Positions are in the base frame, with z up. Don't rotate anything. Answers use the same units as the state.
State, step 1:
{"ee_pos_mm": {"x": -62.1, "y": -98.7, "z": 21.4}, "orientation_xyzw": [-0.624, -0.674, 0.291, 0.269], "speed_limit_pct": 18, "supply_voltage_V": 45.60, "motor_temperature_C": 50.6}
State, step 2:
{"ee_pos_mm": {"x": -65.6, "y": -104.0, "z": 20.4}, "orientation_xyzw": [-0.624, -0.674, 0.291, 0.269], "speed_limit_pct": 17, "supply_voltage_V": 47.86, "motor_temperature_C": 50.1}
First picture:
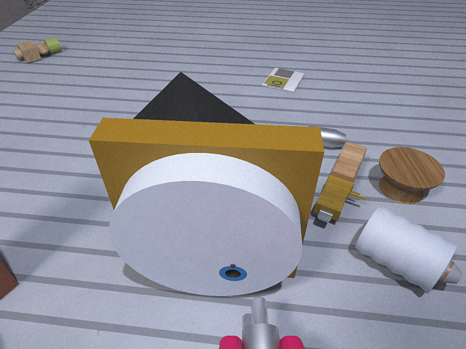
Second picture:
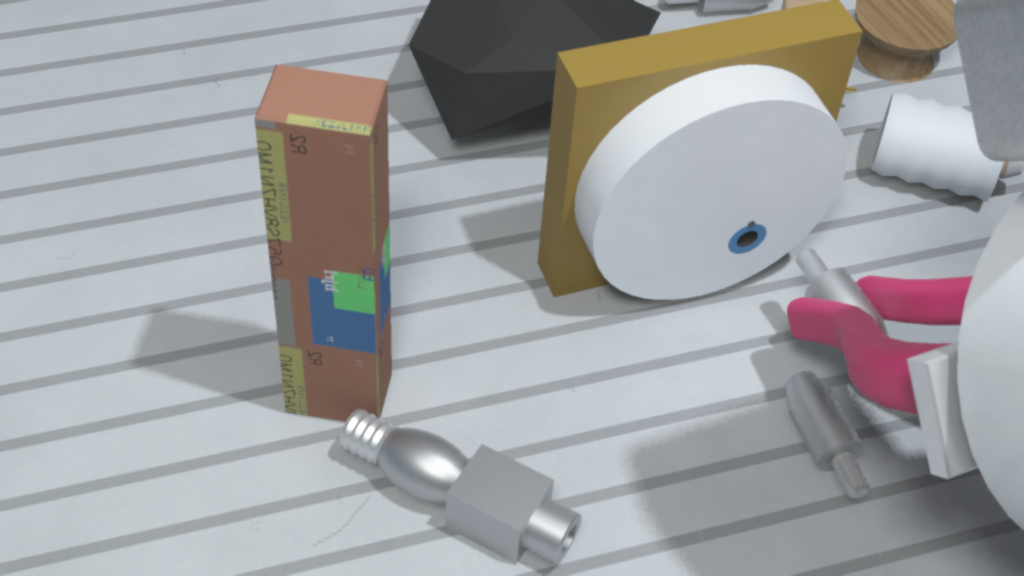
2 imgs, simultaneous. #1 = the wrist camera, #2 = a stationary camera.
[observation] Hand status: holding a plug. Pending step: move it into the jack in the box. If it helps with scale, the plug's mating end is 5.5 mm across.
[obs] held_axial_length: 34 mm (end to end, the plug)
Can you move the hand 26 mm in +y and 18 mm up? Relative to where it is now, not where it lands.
{"x": 0.0, "y": 26.0, "z": 18.0}
